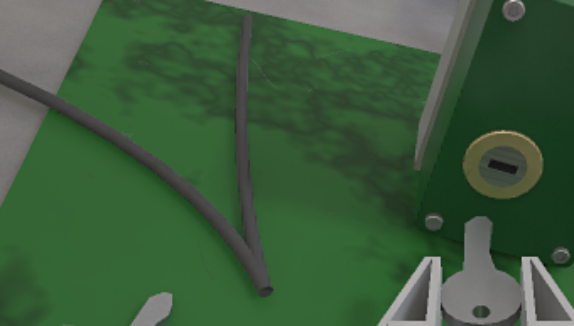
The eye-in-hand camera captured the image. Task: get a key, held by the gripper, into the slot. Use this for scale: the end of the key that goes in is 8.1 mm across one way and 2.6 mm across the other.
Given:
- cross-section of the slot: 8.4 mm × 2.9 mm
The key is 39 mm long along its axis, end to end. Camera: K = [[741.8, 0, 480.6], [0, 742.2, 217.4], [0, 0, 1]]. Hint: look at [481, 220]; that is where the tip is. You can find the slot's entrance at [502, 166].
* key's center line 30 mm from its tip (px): [481, 302]
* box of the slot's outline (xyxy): [487, 158, 518, 174]
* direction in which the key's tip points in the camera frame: [0.00, -0.60, 0.80]
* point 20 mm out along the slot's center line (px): [504, 208]
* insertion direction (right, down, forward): [0.00, -0.60, 0.80]
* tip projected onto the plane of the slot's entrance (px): [481, 159]
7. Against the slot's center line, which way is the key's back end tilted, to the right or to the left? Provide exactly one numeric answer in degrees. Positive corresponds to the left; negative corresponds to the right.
0
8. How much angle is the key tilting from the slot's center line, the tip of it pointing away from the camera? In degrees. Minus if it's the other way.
0
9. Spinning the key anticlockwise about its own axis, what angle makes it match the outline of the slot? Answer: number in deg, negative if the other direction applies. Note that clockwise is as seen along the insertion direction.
-19
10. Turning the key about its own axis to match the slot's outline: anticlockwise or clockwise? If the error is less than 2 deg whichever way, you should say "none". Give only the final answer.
clockwise
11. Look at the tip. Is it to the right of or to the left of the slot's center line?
left
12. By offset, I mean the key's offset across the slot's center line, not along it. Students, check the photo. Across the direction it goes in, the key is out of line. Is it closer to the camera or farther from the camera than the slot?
Closer
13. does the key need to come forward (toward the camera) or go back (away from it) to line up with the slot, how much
back, 2.6 mm
